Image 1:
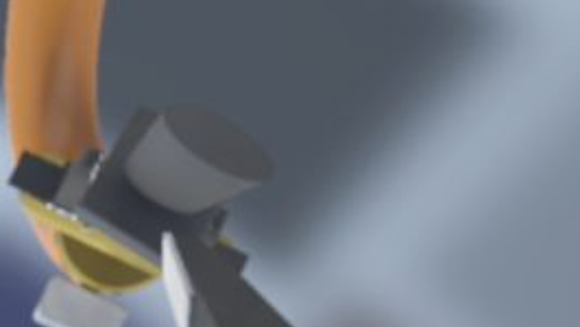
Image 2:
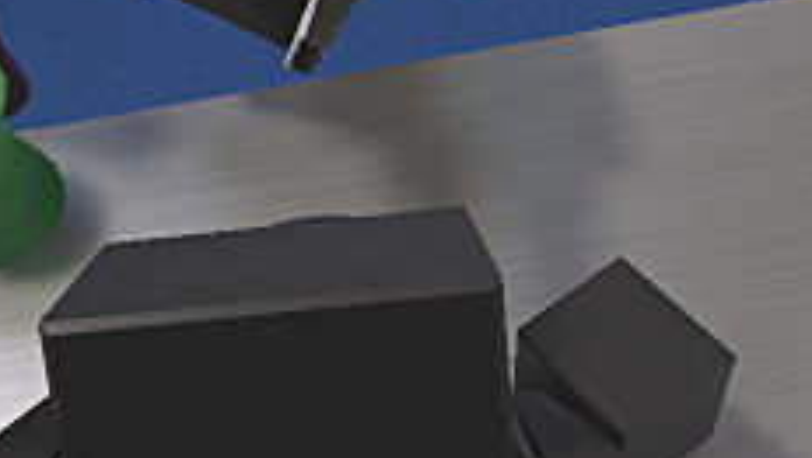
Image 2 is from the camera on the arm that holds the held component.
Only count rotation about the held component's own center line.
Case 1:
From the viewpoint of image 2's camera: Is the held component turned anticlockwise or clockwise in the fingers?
anticlockwise
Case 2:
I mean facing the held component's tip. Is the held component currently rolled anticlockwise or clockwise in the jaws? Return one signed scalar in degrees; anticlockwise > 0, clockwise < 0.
-6
